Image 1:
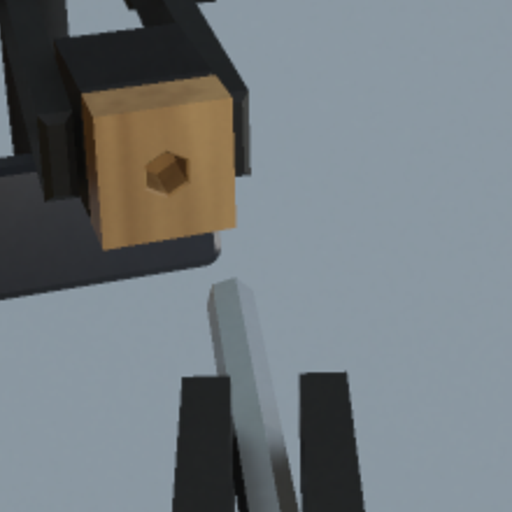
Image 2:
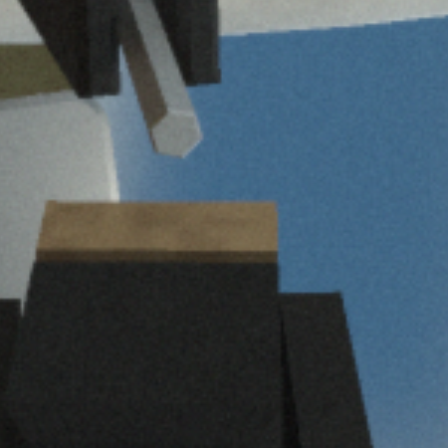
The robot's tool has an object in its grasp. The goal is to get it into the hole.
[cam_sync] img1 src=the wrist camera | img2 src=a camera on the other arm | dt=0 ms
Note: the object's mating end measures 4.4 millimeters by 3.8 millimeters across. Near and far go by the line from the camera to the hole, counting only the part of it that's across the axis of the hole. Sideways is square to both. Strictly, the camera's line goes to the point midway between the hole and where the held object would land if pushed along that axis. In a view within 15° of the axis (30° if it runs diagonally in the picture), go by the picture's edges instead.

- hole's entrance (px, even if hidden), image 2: (163, 307)
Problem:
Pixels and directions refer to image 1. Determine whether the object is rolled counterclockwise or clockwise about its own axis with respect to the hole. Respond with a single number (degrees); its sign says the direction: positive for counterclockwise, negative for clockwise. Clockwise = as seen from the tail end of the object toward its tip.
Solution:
-15
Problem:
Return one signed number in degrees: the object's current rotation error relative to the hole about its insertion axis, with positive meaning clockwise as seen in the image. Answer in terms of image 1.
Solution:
15
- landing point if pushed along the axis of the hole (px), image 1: (167, 185)
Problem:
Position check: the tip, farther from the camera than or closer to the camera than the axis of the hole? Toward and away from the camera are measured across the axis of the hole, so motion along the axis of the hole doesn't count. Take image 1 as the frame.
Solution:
farther
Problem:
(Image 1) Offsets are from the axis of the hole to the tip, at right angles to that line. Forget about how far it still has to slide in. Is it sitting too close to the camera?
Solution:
No
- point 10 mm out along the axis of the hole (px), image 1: (192, 218)
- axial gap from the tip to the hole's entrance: 23.1 mm
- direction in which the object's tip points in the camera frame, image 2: [0.14, 0.35, -0.93]
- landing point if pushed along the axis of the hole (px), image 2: (162, 290)
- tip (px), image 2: (175, 134)
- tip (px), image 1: (229, 296)
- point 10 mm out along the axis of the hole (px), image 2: (169, 233)
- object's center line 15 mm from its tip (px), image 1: (247, 394)
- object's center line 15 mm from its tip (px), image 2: (148, 56)
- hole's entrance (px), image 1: (167, 174)
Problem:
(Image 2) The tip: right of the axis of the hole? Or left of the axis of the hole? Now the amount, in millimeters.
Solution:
0.1 mm left
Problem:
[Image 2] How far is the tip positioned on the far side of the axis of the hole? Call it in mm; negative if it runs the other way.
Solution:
-1.2
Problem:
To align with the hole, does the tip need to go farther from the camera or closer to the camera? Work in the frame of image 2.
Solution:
farther
